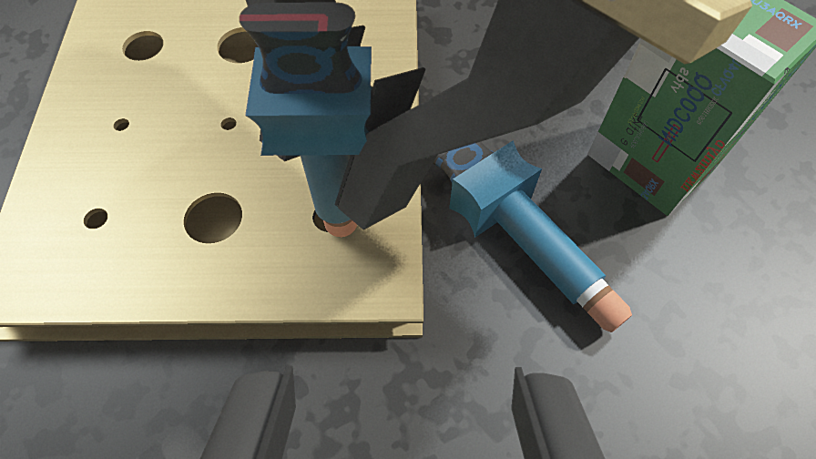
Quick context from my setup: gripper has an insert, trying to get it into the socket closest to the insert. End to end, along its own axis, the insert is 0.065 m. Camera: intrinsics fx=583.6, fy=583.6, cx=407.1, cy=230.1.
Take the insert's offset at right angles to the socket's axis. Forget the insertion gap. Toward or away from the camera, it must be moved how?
Away from the camera
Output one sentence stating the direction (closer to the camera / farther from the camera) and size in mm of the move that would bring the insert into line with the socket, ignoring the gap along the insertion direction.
Move it 3.4 mm farther from the camera.
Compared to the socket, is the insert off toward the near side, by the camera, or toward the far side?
Toward the near side, 3.4 mm.
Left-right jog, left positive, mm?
2.3 mm
